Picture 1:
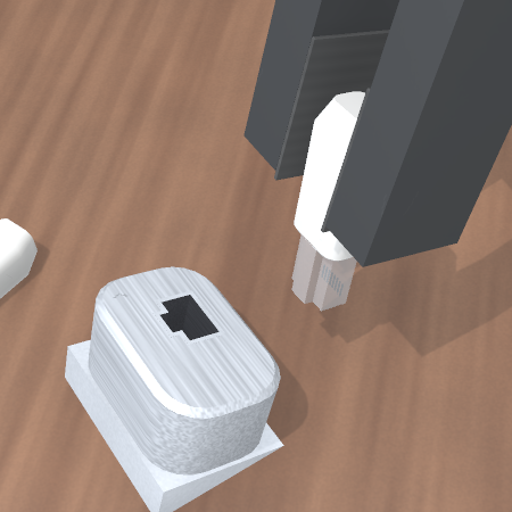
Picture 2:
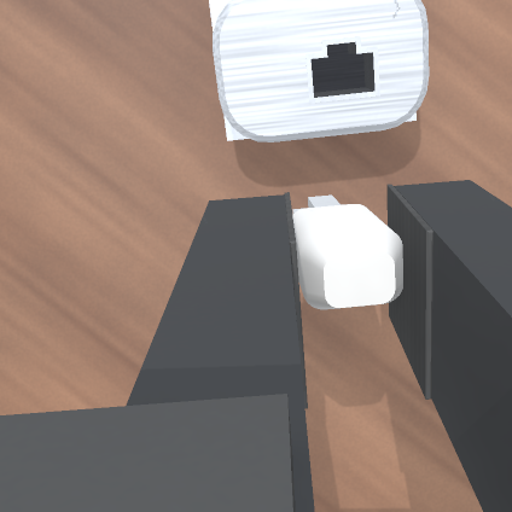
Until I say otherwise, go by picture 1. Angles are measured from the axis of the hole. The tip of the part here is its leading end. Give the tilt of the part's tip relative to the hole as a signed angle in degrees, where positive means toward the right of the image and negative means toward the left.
+4°
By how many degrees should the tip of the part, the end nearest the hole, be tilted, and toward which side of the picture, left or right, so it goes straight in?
4° to the left
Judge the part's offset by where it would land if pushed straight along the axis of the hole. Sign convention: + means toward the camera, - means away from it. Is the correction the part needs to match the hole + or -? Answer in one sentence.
The correction is +.
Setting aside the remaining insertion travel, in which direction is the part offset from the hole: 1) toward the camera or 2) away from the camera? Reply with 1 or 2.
2
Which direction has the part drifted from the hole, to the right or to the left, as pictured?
It has drifted to the right.
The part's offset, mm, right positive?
25.1 mm
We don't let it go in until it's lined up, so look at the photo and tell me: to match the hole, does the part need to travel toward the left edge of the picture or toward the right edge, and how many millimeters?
Toward the left edge, 25.1 mm
